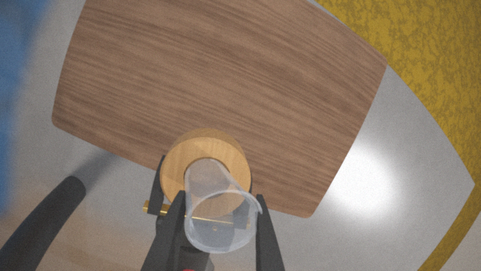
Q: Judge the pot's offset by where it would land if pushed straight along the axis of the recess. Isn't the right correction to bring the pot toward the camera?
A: No
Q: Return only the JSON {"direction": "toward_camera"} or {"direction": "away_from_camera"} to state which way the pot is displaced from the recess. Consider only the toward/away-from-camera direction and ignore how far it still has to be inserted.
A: {"direction": "toward_camera"}
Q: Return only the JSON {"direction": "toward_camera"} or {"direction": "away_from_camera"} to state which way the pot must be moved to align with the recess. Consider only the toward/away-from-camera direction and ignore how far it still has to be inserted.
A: {"direction": "away_from_camera"}
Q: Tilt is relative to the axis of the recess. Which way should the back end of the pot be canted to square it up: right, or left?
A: It should be canted left.
